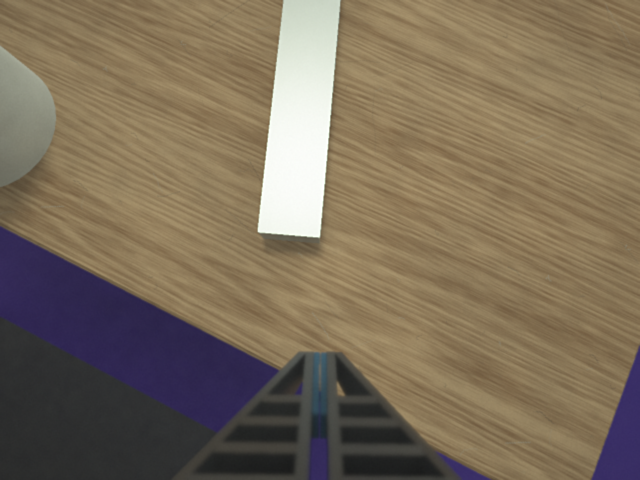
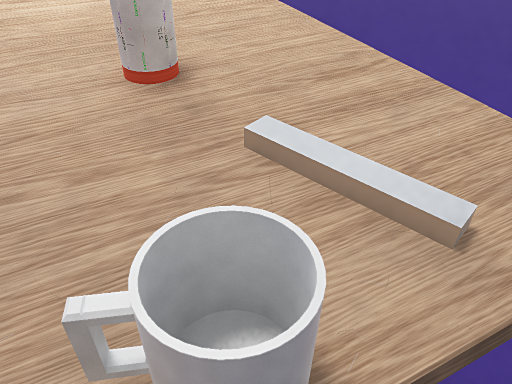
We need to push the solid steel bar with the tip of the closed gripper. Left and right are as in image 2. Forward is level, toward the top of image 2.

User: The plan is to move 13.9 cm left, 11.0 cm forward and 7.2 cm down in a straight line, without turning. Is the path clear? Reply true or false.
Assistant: true
